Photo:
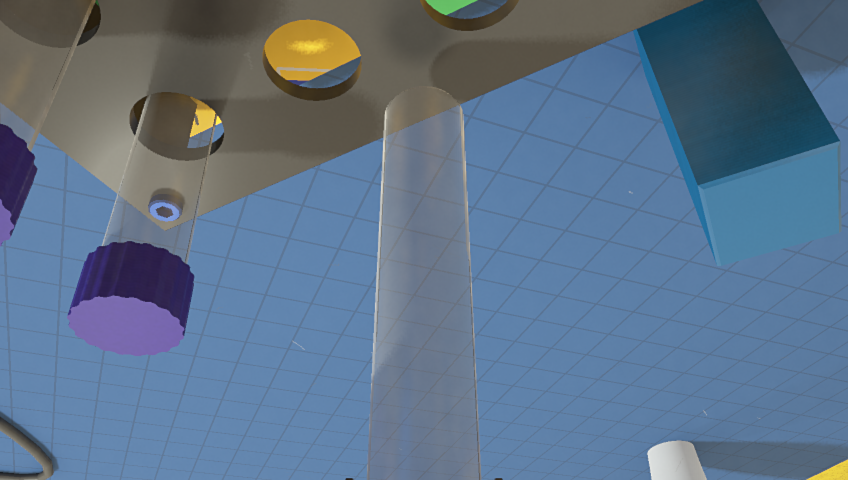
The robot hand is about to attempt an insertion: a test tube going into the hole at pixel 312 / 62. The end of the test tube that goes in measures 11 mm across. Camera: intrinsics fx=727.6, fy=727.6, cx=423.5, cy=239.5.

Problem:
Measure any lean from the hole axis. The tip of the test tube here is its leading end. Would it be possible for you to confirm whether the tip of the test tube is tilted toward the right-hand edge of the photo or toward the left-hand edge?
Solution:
It is tilted toward the right-hand edge.
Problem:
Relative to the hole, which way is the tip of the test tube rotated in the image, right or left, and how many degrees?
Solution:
Right, 2 degrees
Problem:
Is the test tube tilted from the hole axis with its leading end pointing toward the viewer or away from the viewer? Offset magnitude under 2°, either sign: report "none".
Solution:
none
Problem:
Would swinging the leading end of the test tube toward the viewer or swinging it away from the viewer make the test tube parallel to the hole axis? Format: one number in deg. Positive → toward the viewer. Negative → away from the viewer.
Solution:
-1
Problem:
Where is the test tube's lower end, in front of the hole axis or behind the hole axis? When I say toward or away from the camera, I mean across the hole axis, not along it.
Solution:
behind
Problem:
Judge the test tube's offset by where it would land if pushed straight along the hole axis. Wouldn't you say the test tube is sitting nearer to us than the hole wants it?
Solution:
No
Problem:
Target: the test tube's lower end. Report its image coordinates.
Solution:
(424, 113)
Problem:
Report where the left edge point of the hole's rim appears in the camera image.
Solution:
(262, 61)
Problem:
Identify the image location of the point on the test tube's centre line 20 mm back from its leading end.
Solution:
(424, 224)
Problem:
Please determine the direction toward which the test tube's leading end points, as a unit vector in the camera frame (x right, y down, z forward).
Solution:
[0.00, -0.79, 0.62]
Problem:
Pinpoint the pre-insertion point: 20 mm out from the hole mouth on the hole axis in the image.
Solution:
(304, 159)
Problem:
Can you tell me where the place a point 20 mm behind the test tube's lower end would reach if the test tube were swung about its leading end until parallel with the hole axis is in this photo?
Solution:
(431, 222)
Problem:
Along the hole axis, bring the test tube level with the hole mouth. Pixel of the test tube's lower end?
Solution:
(421, 73)
